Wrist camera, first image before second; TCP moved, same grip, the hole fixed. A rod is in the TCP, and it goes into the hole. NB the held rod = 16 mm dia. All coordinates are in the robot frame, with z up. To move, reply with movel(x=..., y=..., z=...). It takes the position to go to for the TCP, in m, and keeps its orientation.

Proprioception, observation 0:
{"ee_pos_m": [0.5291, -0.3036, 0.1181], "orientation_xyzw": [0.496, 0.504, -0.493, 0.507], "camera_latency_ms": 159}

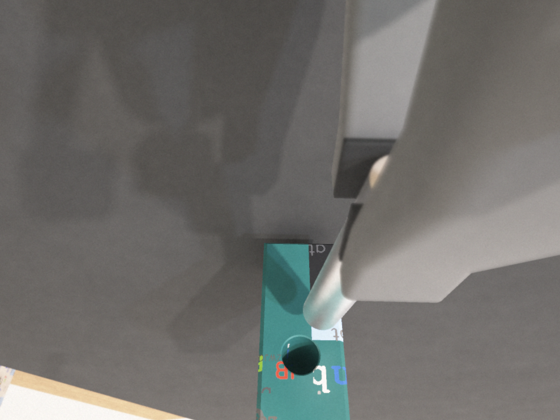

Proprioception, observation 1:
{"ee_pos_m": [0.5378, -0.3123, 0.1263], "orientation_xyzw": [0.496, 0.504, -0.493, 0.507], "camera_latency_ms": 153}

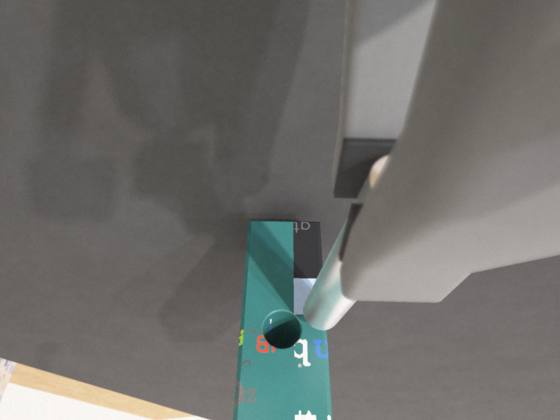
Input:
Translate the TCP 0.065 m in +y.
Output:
movel(x=0.5378, y=-0.2473, z=0.1263)
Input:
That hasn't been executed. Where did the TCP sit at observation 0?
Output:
[0.5291, -0.3036, 0.1181]
